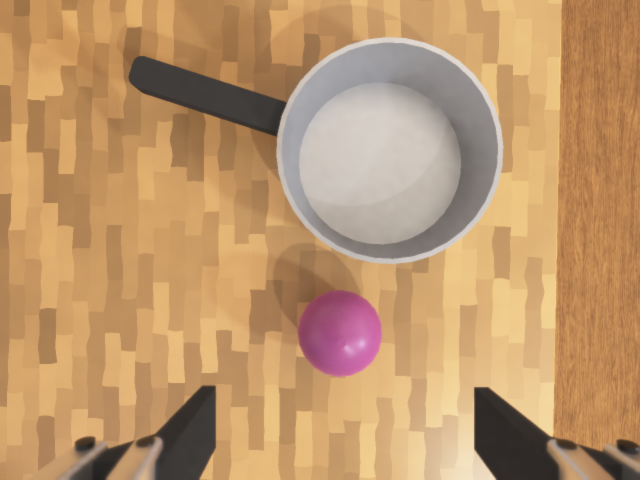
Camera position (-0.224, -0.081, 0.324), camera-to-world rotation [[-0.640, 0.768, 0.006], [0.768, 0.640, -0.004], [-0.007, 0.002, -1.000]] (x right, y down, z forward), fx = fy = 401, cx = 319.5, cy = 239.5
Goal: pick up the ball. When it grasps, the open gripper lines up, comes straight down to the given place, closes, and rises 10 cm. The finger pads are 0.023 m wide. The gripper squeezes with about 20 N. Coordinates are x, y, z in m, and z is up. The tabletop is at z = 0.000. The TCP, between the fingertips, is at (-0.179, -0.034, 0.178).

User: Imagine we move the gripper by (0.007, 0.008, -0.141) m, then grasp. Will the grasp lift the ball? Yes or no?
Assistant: Yes

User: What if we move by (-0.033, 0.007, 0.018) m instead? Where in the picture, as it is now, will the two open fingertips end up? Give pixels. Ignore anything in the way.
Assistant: (285, 375) and (579, 377)

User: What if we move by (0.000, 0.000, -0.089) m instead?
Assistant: (256, 349) and (416, 350)

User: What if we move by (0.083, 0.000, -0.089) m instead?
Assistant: (166, 458) and (326, 459)

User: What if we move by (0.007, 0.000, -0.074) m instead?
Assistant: (243, 367) and (414, 368)
